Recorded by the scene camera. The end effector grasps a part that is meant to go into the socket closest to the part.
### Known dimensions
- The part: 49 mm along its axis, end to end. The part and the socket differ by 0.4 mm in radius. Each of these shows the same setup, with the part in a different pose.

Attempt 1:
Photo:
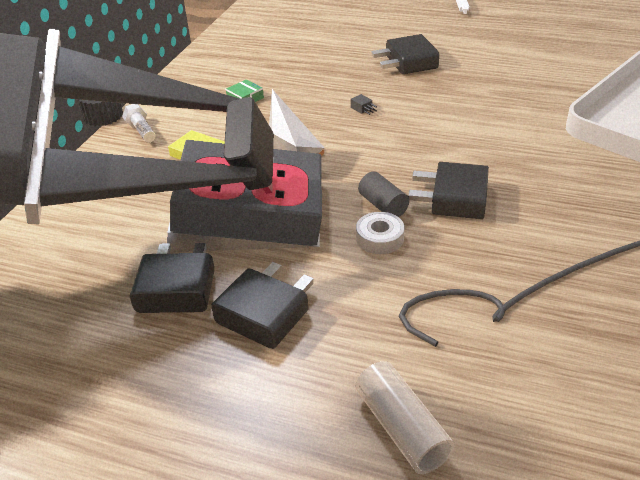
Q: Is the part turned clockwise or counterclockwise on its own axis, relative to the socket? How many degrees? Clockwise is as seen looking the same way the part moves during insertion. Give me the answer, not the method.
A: Clockwise, 2°
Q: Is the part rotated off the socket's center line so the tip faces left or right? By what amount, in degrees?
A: Right, 24°
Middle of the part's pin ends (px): x=270, y=174
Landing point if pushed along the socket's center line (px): x=269, y=182

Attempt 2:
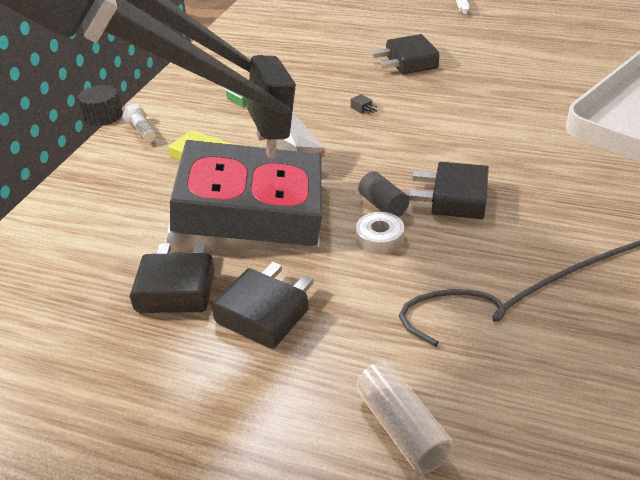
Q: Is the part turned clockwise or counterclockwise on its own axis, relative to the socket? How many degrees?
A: Counterclockwise, 17°
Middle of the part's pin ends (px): x=265, y=146
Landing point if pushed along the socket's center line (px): x=262, y=181

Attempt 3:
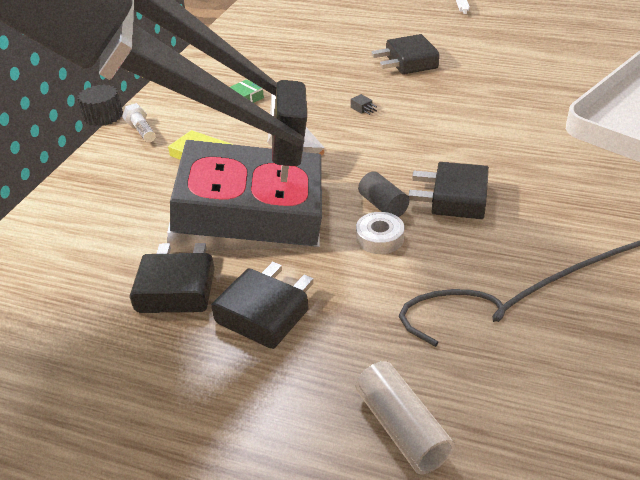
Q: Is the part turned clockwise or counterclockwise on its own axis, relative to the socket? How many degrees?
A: Counterclockwise, 2°
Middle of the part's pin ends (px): x=283, y=169
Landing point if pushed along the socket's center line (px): x=281, y=186

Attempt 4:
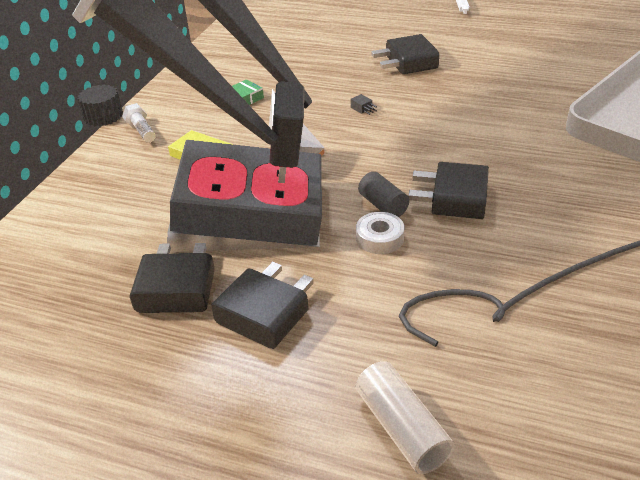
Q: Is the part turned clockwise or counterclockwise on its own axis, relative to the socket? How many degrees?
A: 0°
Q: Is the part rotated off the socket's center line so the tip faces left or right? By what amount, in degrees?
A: Right, 1°
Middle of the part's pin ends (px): x=282, y=170
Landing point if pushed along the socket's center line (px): x=280, y=183

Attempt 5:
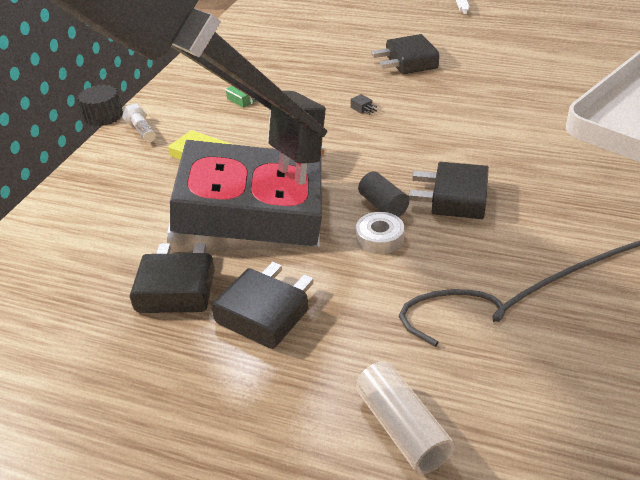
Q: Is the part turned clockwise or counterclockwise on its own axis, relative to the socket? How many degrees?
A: Counterclockwise, 28°
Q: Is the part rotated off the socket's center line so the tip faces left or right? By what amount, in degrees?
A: Right, 2°
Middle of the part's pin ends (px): x=291, y=177
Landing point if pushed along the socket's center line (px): x=290, y=183

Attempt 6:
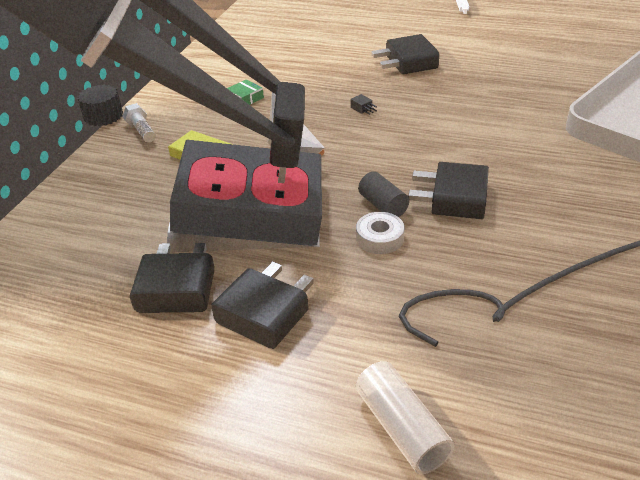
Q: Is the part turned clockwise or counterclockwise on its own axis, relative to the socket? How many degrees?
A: 0°
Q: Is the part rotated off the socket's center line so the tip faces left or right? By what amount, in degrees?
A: 0°
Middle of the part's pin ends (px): x=281, y=170
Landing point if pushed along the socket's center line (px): x=280, y=183
